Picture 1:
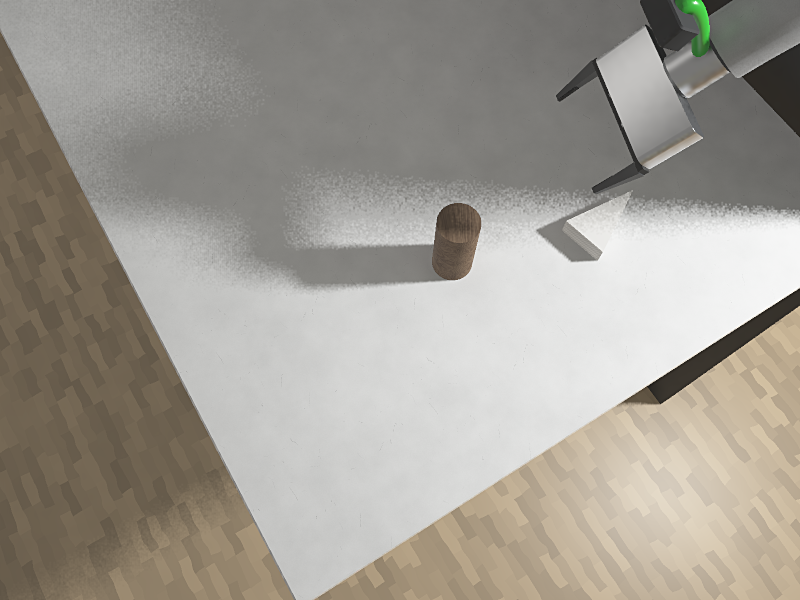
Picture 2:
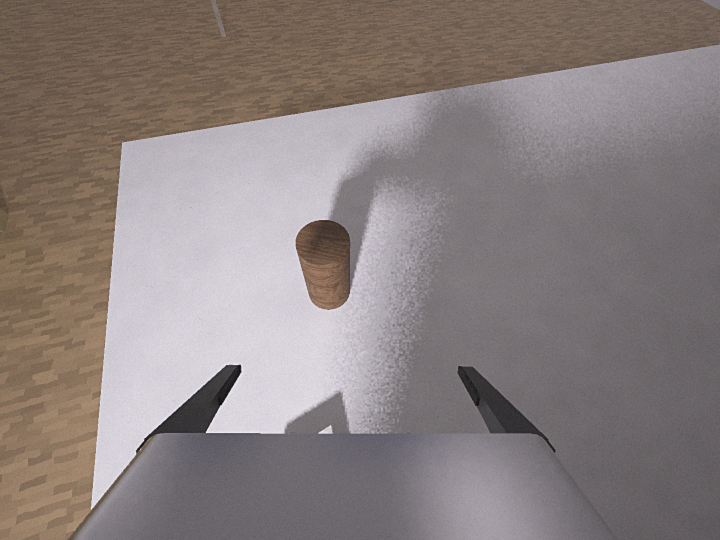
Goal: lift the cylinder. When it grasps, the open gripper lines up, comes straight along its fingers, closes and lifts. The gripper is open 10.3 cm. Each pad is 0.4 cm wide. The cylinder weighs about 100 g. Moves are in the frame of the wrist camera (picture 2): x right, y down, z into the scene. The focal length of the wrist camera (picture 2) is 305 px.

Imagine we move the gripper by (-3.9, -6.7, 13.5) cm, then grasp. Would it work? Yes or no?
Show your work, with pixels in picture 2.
Open fingertips: (256, 247) and (368, 249)
Their height above the table: 7.8 cm
Way in: clear.
The fingers overlap it by 2.9 cm from their tips.
Width at the pads: 4.7 cm
Once gripped, the pads press on it about 10° from head-on.
Weight: about 100 g
Center of mass: (326, 269)
The pads can hold that.
Answer: Yes

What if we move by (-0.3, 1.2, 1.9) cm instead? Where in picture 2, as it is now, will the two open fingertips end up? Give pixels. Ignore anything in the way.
(250, 378) and (441, 379)

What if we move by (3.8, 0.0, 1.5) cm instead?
(326, 358) and (521, 359)
